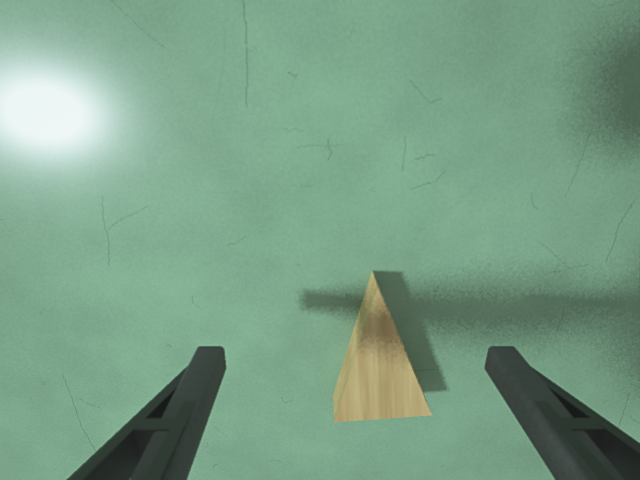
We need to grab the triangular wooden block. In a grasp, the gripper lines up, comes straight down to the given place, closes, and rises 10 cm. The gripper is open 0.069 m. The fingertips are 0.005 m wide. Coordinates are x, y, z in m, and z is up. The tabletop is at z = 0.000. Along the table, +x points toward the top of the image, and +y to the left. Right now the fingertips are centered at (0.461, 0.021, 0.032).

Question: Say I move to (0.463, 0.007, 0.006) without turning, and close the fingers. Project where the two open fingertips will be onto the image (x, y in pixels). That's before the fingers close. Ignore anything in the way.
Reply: (285, 298) and (492, 298)

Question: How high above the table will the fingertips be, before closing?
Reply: 0.006 m

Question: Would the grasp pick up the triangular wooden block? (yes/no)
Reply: yes
